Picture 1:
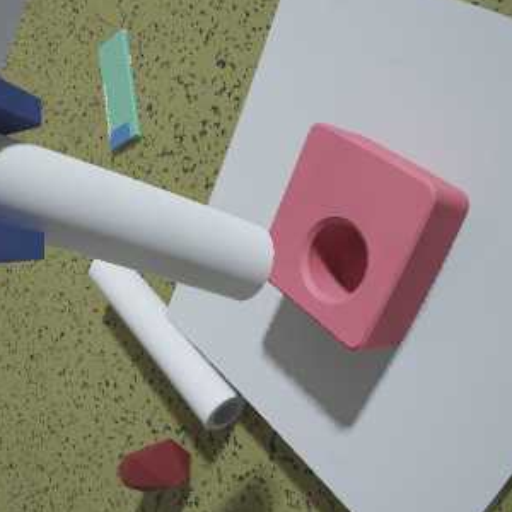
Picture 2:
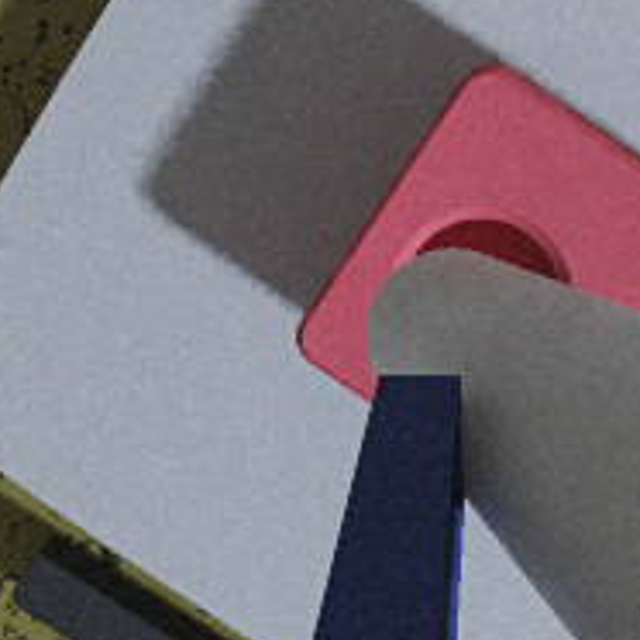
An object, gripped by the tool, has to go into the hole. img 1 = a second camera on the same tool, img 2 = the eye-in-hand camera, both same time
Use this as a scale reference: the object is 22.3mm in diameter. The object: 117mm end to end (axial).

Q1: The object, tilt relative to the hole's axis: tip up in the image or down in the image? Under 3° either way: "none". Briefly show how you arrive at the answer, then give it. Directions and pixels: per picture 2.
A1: Tip at (451, 335)
50 mm back along its center line: (539, 400)
If it were straight, that would be at (419, 451)
The difference has a component of 46.9 px up in the image
At about 10.19 px/mm, that's 46.9 / 10.19 = 4.6 mm
Its tail end leans asin(4.6 / 50) = 5° that way, so its tip points down in the image
Answer: down

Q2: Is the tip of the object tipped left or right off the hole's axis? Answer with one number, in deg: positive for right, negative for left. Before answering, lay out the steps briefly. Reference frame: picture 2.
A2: Tip at (451, 335)
50 mm back along its center line: (539, 400)
If it were straight, that would be at (419, 451)
The difference has a component of 120.2 px right
At about 10.63 px/mm, that's 120.2 / 10.63 = 11.3 mm
Its tail end leans asin(11.3 / 50) = 13° that way, so its tip points left
Answer: -13

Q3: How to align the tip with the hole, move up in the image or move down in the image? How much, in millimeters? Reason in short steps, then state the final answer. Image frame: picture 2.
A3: Tip at (451, 335), hole at (480, 298)
Gap along the axis ≈ 39.1 mm
Pushed straight in, it lands at (466, 279)
Its miss has a component of 18.6 px up in the image
Scale that way ≈ 6.38 px/mm
Offset = 18.6 / 6.38 = 2.9 mm
Answer: down, 2.9 mm

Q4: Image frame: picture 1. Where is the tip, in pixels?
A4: (246, 263)

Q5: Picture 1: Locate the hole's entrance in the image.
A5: (333, 260)

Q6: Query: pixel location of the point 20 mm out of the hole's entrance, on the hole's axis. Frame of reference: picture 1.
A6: (295, 257)

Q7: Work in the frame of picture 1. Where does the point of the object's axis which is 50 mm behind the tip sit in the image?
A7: (97, 213)

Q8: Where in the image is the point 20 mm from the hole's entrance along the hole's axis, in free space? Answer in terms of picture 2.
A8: (475, 326)

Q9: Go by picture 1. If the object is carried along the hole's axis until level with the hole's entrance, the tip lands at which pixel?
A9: (326, 267)

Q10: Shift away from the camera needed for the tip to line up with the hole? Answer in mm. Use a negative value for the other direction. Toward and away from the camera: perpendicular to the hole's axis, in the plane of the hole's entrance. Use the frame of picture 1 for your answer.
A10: -2.6

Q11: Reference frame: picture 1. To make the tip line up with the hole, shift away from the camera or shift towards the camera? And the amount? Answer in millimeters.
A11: towards, 2.6 mm
